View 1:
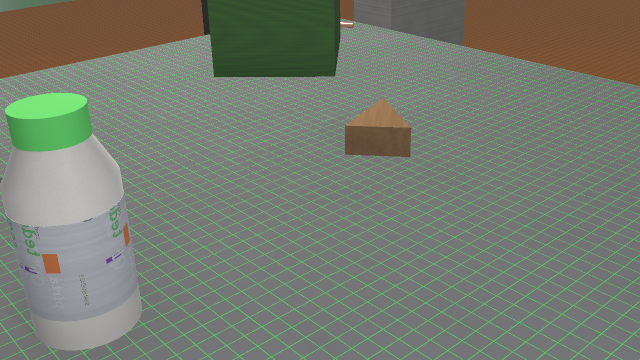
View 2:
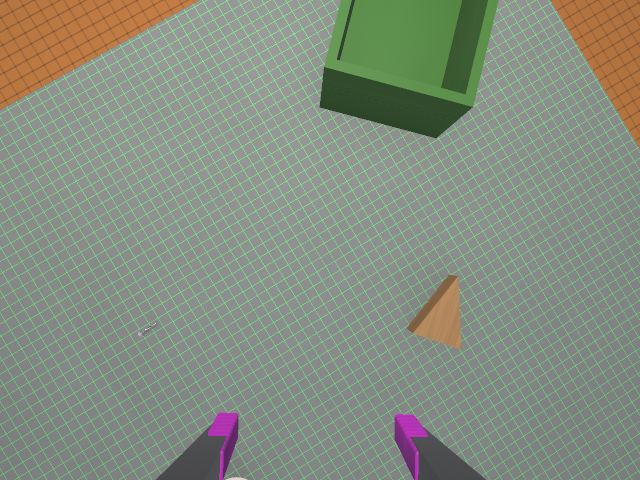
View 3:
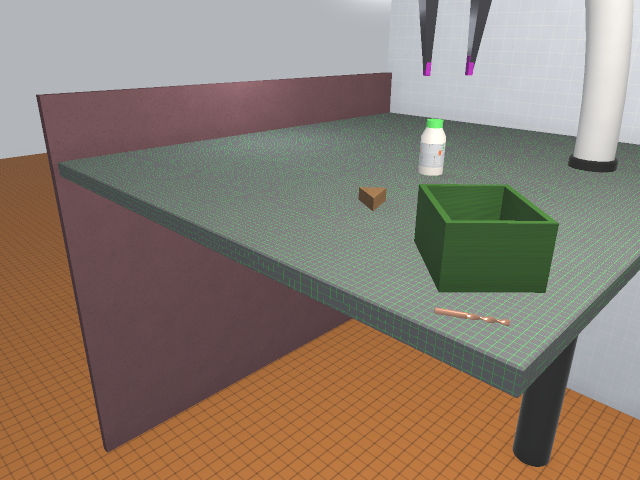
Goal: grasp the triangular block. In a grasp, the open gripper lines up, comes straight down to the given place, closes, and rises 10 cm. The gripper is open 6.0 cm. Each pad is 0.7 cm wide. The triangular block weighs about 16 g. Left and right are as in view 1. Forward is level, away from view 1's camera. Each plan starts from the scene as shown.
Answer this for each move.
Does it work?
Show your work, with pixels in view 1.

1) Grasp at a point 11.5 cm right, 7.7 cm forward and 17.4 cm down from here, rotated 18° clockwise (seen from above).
Open fingertips: (342, 99) and (423, 102)
Their height above the table: 1.5 cm
Way in: clear.
Between the pads: nothing. They close 0.5 cm to the side of it.
Answer: No

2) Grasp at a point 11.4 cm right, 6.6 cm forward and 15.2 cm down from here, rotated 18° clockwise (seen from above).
Open fingertips: (341, 77) and (425, 79)
Their height above the table: 3.7 cm
Way in: clear.
Between the pads: nothing. They close 1.6 cm short of it.
Answer: No
